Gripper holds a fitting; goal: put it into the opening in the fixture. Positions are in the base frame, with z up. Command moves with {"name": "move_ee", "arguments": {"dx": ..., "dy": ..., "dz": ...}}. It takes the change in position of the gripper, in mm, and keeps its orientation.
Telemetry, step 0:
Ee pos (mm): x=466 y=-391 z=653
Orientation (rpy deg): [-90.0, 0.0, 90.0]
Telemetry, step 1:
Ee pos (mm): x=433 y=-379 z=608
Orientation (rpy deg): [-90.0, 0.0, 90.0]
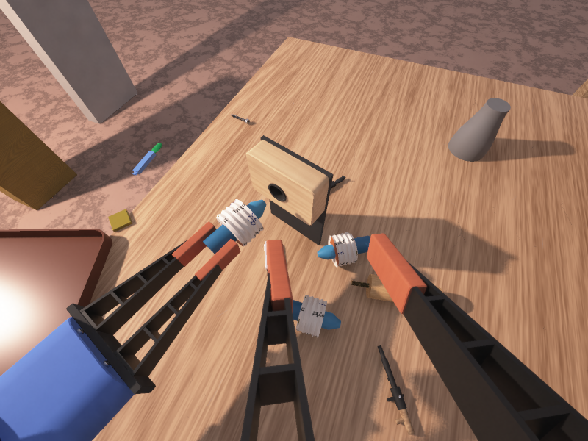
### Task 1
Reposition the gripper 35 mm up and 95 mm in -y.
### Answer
{"name": "move_ee", "arguments": {"dx": 0, "dy": -95, "dz": 35}}
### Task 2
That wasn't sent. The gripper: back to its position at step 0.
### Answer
{"name": "move_ee", "arguments": {"dx": 33, "dy": -12, "dz": 45}}
